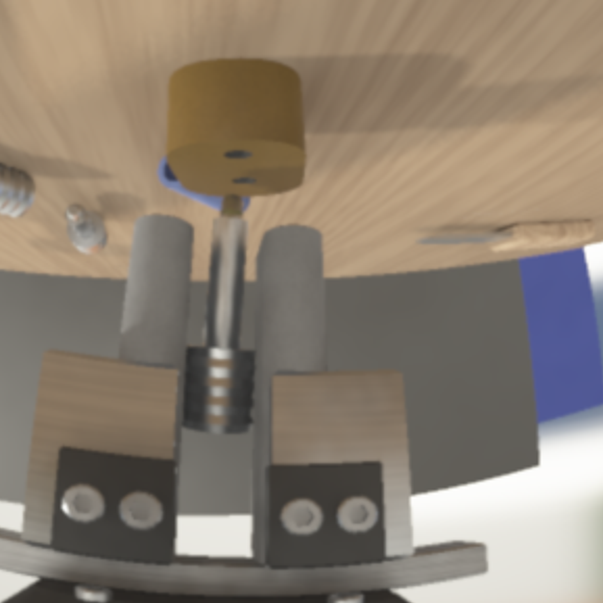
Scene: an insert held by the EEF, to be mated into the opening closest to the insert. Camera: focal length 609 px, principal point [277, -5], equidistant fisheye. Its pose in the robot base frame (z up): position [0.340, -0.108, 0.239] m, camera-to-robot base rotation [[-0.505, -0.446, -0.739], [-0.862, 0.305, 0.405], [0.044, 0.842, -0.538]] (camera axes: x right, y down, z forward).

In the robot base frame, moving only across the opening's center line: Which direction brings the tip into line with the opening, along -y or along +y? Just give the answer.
-y
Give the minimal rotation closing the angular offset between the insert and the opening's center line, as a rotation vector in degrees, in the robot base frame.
[5, -2, 0]
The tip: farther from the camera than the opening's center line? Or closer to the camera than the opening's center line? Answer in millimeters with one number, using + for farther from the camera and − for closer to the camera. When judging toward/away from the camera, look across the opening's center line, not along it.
2.7
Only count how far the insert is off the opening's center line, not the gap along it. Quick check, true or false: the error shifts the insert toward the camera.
False
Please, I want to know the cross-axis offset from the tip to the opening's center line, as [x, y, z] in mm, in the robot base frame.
[1.0, -3.3, 0.0]
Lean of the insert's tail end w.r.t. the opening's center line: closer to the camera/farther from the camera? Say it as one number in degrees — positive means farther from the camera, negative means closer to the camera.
1
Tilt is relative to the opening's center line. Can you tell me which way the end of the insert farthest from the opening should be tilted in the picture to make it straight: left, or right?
Right
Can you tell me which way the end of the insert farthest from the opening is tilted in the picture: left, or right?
Left
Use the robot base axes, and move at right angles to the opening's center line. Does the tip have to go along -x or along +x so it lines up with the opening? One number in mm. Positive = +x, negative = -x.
1.0
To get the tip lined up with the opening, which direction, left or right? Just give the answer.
right
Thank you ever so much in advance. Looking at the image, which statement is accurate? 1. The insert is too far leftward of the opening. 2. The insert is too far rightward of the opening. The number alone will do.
1
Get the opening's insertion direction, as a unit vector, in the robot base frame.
[0.00, 0.00, -1.00]
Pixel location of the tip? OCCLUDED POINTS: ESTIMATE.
[233, 196]
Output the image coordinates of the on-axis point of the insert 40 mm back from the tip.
[217, 401]
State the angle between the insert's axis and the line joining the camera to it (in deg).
77°
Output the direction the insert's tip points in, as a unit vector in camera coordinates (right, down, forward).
[0.05, -0.85, 0.53]
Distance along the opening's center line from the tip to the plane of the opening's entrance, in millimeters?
2.3 mm
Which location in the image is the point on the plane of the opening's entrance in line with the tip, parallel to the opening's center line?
[232, 184]
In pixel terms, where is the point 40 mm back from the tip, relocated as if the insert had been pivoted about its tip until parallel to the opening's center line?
[239, 403]
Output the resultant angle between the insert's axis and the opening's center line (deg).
6°
